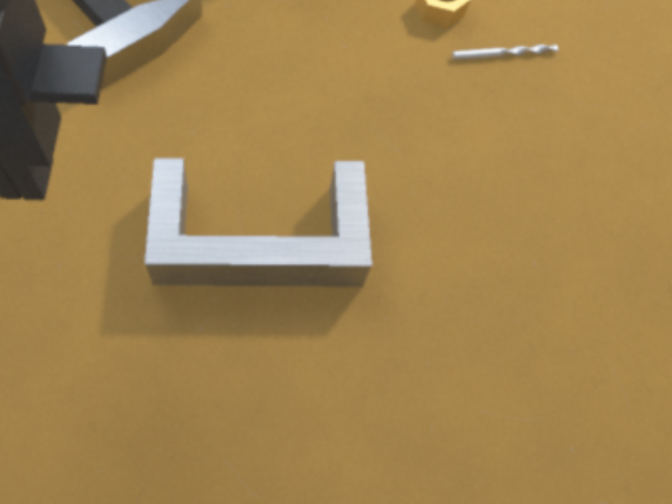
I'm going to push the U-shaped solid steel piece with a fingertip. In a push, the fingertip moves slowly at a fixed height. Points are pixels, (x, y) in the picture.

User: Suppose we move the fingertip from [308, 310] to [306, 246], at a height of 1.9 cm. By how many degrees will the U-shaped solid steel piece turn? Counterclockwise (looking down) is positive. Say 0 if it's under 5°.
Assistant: 19
